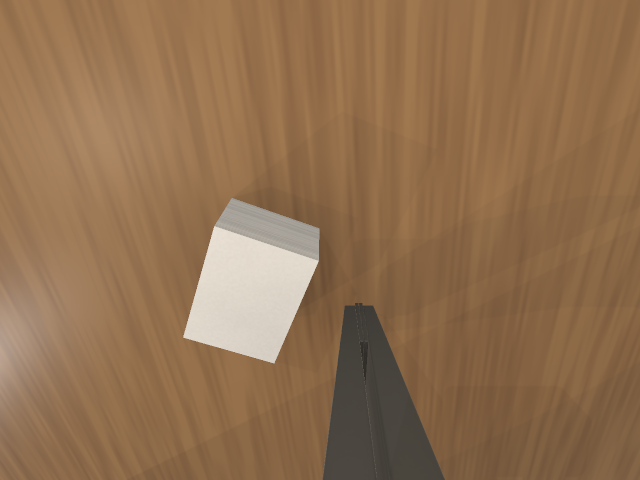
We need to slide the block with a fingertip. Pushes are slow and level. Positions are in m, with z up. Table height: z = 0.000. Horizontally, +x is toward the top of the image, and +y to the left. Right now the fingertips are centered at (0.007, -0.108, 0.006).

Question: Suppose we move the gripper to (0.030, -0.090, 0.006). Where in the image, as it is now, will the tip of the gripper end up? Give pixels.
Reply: (296, 259)

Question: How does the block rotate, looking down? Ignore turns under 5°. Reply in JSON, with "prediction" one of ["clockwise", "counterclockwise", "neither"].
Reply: {"prediction": "counterclockwise"}
